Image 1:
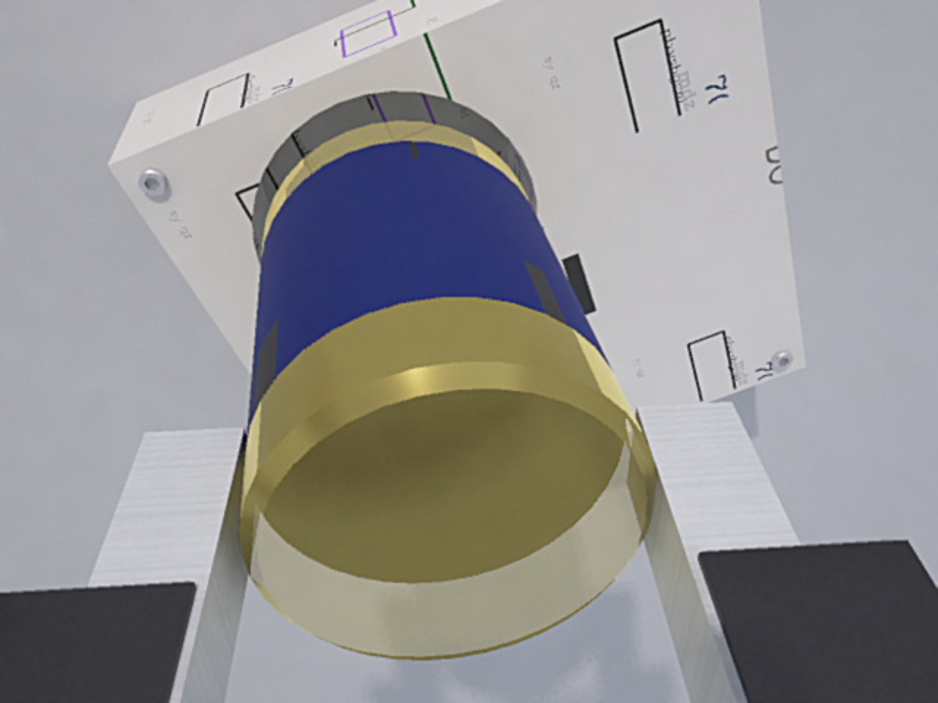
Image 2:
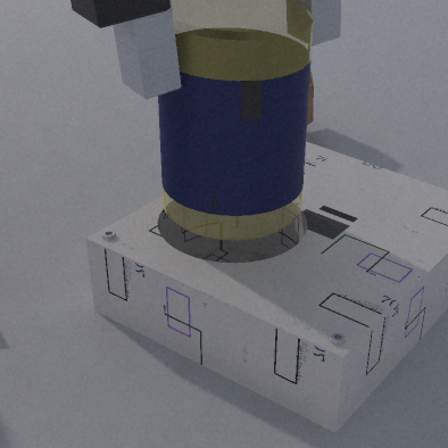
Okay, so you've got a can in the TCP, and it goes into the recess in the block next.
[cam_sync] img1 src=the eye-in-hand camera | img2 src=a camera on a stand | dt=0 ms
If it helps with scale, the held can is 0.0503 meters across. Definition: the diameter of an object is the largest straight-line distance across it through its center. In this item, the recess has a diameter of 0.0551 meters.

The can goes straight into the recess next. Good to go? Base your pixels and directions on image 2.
Yes. It's lined up and straight, so guide it straight in.
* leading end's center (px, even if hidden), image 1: [401, 247]
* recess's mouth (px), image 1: [398, 231]
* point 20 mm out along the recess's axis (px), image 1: [408, 285]
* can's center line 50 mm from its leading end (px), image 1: [434, 419]
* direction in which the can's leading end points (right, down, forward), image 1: [-0.16, -0.58, 0.80]
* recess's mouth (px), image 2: [233, 221]
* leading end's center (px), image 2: [233, 206]
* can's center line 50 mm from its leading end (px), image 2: [234, 76]
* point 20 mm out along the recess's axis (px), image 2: [233, 173]
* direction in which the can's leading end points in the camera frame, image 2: [-0.07, 0.83, 0.56]
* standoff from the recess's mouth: 6.3 mm
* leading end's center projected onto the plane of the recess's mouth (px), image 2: [232, 221]
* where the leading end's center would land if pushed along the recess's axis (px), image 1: [398, 231]
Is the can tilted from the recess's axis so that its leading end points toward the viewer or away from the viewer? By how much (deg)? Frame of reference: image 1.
0 degrees
